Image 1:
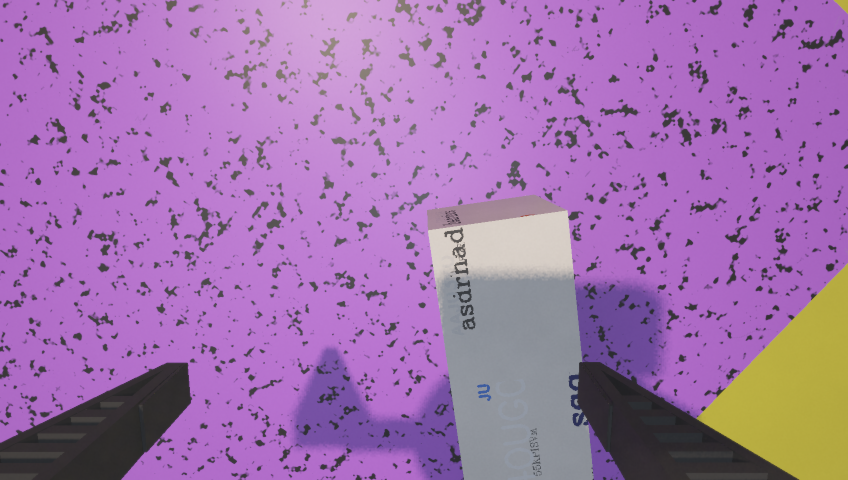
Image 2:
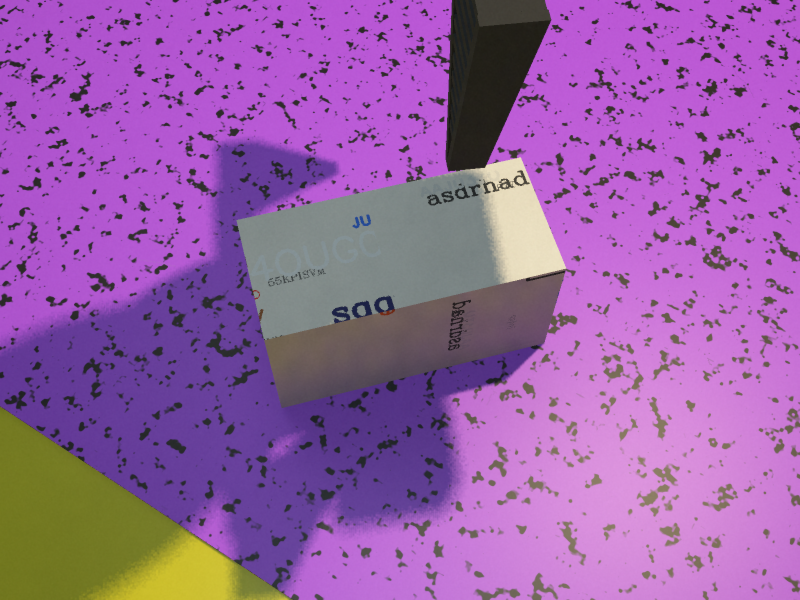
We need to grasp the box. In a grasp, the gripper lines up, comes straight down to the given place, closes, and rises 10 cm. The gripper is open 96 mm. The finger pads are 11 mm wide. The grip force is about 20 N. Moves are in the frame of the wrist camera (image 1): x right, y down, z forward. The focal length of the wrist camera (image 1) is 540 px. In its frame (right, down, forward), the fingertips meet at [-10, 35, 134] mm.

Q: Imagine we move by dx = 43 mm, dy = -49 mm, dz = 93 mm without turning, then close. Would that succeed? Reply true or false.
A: true

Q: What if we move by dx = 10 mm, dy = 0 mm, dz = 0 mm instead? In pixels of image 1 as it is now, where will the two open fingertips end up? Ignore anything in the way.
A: [228, 381] and [616, 380]
